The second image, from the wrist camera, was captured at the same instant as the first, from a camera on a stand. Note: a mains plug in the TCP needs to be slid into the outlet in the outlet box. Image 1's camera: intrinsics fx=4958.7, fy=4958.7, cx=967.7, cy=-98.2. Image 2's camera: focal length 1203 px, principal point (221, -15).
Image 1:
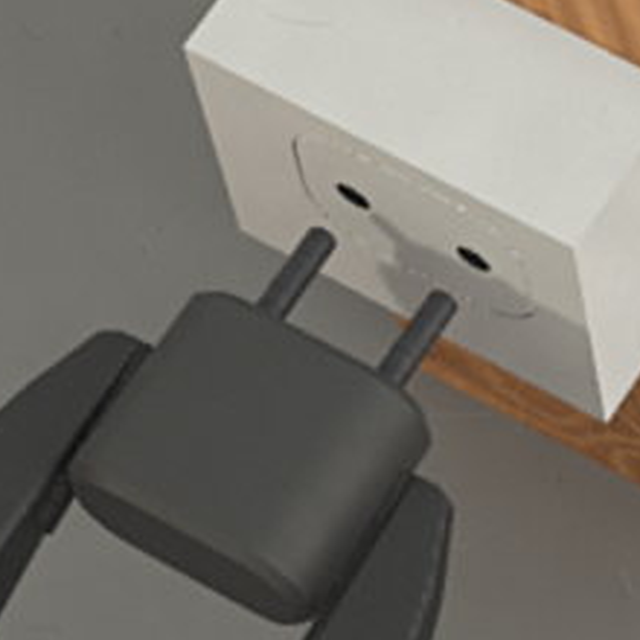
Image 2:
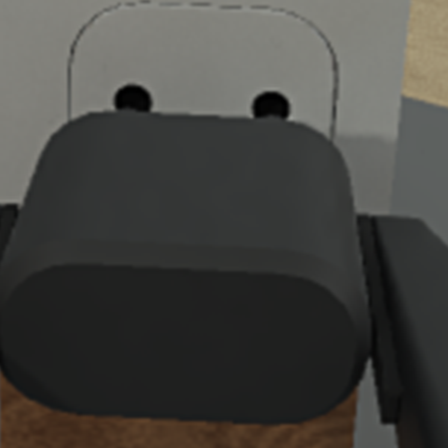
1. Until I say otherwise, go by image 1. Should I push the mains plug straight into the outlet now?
Yes. It's lined up and straight, so push it straight in.

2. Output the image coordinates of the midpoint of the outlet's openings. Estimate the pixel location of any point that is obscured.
(413, 227)

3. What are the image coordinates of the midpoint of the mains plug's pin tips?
(385, 265)

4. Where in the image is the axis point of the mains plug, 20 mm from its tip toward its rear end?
(301, 385)

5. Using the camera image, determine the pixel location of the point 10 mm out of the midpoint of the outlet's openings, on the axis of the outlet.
(371, 286)

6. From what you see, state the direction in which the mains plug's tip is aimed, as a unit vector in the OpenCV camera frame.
[0.50, -0.75, 0.44]

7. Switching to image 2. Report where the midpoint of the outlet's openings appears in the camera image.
(201, 105)

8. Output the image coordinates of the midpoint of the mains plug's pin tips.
(199, 124)

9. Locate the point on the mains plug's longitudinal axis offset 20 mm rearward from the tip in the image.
(192, 201)

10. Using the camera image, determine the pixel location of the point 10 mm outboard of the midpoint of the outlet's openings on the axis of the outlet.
(198, 138)

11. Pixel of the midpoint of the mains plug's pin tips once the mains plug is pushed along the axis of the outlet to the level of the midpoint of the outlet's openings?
(202, 103)

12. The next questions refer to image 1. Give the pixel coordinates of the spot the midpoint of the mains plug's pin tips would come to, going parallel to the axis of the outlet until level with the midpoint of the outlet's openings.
(413, 226)
